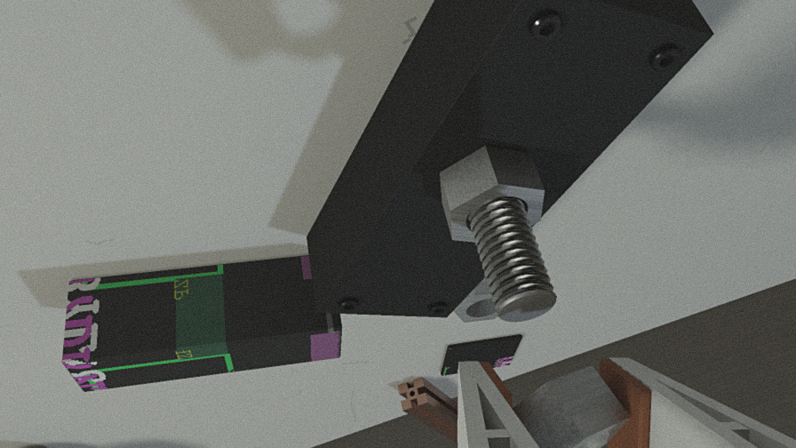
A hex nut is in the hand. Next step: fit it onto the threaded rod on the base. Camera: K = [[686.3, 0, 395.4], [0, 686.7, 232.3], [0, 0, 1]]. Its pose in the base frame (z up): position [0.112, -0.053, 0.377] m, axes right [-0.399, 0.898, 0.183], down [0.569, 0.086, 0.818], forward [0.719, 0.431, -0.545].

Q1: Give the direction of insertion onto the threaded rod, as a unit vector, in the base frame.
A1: [0.00, 0.00, -1.00]
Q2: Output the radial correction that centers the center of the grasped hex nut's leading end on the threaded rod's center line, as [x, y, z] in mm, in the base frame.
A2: [-0.3, 2.9, 0.0]
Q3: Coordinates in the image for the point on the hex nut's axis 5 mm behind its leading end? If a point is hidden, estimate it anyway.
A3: (561, 433)
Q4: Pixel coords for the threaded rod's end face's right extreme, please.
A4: (556, 299)
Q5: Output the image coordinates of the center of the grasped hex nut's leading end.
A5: (540, 402)
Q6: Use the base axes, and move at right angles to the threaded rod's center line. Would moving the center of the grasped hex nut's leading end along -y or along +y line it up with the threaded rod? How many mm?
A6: 2.9 mm +y
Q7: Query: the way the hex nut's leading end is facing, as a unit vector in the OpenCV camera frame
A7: [-0.47, -0.73, 0.49]
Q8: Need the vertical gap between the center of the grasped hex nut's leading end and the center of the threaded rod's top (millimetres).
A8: 15.4
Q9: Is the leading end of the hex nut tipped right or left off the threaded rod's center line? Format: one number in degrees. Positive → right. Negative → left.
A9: -17
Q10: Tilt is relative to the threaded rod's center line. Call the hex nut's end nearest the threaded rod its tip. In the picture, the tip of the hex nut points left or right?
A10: left
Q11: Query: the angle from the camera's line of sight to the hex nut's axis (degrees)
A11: 78
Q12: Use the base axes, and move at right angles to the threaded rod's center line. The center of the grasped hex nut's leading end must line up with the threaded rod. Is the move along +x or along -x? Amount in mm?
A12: 0.3 mm -x
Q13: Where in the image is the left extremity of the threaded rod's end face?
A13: (497, 317)
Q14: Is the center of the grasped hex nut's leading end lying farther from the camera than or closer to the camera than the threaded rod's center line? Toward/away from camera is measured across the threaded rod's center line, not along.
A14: Closer
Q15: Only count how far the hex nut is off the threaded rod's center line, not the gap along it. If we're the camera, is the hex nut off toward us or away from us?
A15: toward us
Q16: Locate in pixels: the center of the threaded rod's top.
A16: (527, 308)
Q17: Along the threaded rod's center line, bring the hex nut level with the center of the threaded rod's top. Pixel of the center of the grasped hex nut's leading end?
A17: (511, 308)
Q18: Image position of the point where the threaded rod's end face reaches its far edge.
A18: (530, 320)
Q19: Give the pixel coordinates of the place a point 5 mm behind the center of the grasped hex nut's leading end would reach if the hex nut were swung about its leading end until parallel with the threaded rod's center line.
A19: (551, 436)
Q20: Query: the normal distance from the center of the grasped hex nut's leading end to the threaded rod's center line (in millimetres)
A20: 2.9
